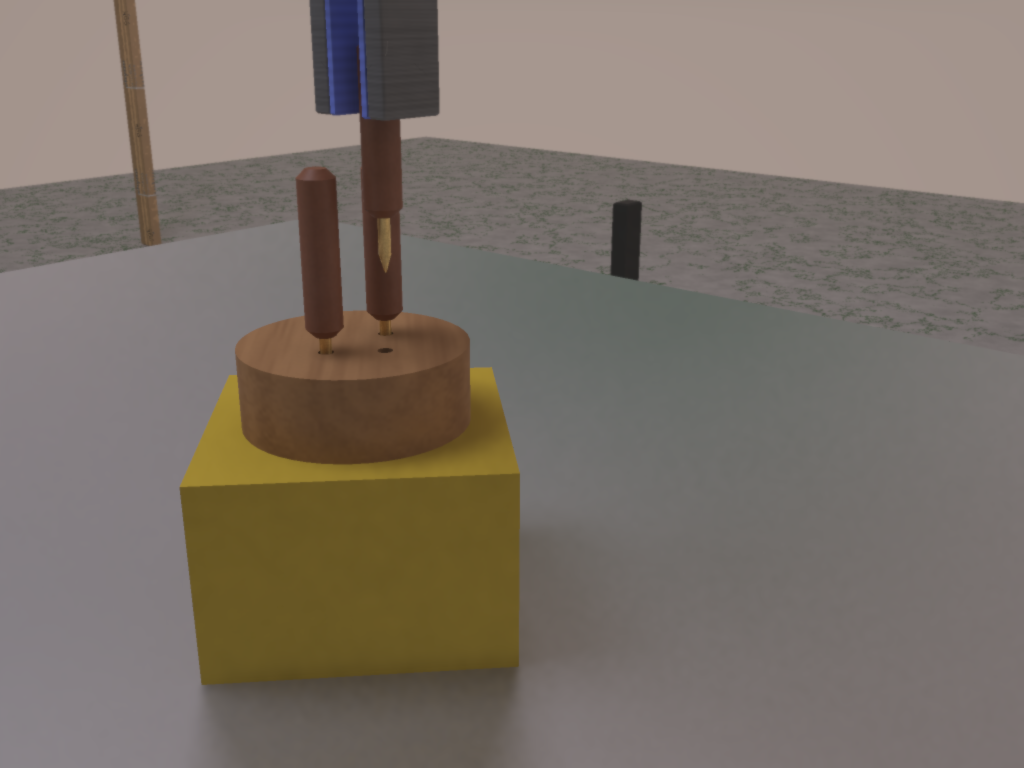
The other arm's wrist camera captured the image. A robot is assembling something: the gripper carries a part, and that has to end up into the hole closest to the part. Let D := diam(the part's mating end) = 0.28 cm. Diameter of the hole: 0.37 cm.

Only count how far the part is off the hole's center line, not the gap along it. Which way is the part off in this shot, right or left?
It's off to the right.
